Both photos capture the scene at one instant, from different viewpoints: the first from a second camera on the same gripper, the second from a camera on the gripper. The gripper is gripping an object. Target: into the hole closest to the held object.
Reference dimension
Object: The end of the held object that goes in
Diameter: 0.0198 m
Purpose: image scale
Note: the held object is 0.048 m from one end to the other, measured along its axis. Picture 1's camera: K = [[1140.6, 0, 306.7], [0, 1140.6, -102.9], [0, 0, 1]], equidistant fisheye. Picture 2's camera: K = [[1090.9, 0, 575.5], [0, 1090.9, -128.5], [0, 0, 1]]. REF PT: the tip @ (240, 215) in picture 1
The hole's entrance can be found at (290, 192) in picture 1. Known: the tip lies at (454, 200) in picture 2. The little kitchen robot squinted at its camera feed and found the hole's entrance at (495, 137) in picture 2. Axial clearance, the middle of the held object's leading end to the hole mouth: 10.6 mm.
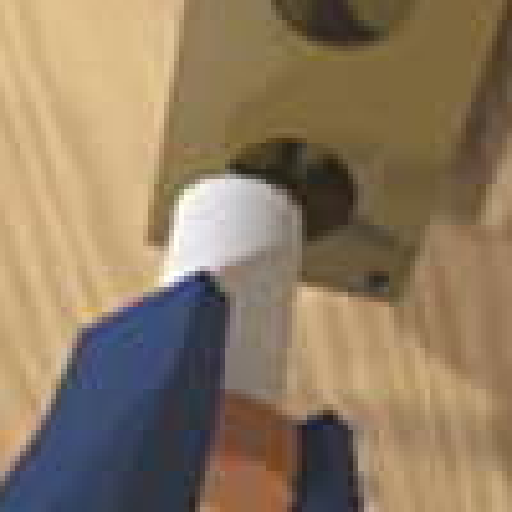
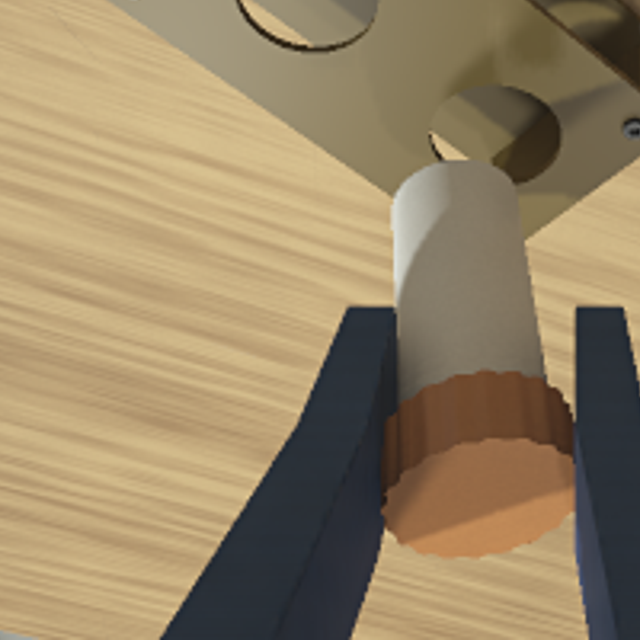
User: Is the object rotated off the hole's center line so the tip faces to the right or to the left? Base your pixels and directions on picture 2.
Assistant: Left
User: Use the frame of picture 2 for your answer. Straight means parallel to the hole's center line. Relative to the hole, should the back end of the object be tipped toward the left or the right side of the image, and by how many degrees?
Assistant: Toward the left side, 10 degrees
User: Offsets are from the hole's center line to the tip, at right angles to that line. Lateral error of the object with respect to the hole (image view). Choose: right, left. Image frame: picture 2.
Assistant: Left
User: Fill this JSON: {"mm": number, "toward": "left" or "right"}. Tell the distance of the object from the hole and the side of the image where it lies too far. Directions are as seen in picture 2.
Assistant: {"mm": 5.5, "toward": "left"}
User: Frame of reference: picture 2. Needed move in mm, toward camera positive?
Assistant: 4.4 mm
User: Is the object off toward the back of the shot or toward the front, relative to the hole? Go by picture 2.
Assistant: Toward the back
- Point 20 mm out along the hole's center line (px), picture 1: (270, 273)
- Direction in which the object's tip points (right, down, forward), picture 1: [0.08, -0.55, 0.83]
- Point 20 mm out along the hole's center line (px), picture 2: (487, 228)
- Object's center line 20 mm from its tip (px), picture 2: (465, 305)
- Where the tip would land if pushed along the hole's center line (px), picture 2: (461, 154)
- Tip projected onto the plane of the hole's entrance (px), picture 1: (252, 174)
